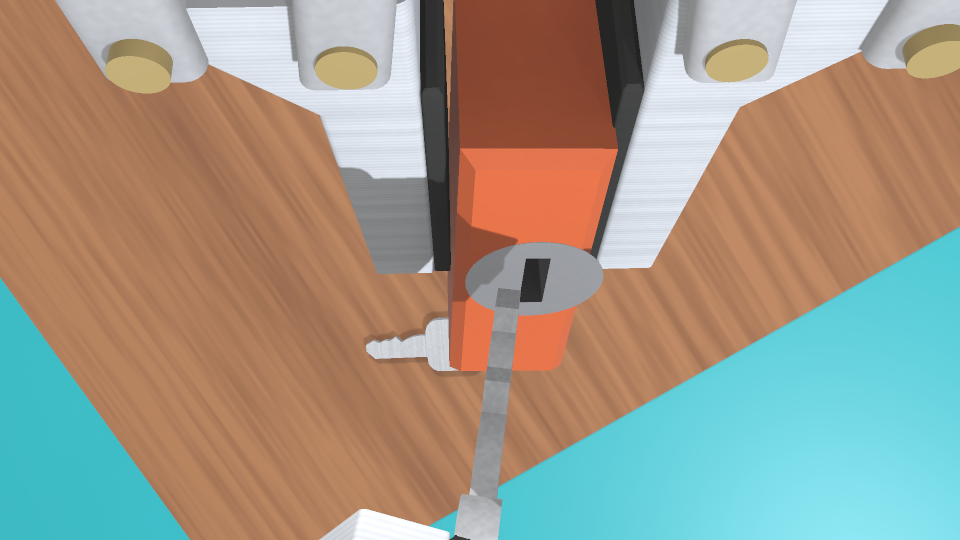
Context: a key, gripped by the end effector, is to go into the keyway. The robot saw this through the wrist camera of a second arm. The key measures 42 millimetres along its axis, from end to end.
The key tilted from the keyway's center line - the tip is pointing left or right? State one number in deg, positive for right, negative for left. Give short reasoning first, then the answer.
Tip at (508, 295)
20 mm back along its center line: (484, 493)
If it were straight, that would be at (521, 496)
The difference has a component of 36.9 px left
At about 11.7 px/mm, that's 36.9 / 11.7 = 3.2 mm
Its tail end leans asin(3.2 / 20) = 9° that way, so its tip points right
Answer: +9
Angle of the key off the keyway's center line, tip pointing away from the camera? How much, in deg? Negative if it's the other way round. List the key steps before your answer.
If it were straight, the key would be seen about 59° from end-on
It's seen about 58° from end-on
Its tail end leans 59 - 58 = 1° towards the camera, so its tip points away from the camera
Answer: +1
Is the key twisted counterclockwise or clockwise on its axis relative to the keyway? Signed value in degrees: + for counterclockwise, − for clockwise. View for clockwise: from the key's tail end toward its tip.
+2
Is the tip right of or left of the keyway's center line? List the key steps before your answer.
Tip at (508, 295), keyway at (534, 280)
Gap along the axis ≈ 4.0 mm
Pushed straight in, it lands at (506, 260)
Its miss has a component of 25.9 px left
Scale that way ≈ 9.91 px/mm
Offset = 25.9 / 9.91 = 2.6 mm
Answer: Left
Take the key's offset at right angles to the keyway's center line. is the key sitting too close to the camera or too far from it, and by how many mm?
too close to the camera, 4.1 mm
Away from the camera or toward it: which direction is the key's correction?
Away from the camera.
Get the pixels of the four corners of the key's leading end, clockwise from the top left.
(498, 287), (520, 290), (519, 303), (497, 301)
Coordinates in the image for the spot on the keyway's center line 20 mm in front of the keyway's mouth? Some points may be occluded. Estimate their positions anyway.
(549, 466)
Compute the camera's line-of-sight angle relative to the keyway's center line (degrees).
58°
